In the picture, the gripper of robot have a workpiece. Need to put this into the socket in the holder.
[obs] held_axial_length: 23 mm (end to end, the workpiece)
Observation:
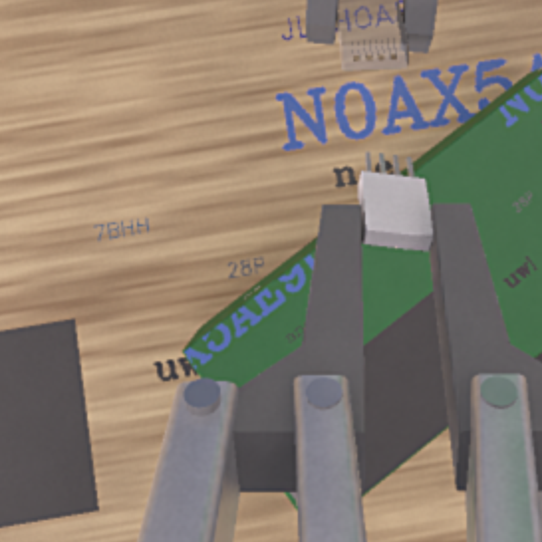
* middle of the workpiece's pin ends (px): (388, 155)
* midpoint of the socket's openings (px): (375, 58)
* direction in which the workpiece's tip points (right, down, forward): [-0.03, -0.50, 0.86]
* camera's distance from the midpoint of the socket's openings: 19.0 cm
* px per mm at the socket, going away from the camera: 4.3
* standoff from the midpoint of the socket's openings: 28.1 mm
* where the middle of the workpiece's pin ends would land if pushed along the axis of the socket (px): (375, 78)
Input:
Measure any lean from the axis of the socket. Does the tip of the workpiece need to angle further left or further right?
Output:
Further left
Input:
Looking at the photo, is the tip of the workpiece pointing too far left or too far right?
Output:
It's pointing too far right.
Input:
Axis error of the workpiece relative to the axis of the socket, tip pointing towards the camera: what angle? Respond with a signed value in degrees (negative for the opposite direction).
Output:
1
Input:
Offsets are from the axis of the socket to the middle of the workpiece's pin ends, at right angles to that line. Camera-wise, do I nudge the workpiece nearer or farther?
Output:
nearer
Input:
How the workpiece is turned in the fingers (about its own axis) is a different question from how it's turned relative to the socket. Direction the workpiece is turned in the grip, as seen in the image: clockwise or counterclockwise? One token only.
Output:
clockwise
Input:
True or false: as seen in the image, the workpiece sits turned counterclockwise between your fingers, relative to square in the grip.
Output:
False
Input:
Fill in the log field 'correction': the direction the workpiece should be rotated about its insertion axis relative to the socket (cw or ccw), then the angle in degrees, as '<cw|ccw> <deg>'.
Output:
ccw 11
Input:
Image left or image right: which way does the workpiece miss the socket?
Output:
Image left
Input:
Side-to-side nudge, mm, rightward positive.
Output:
0.8 mm
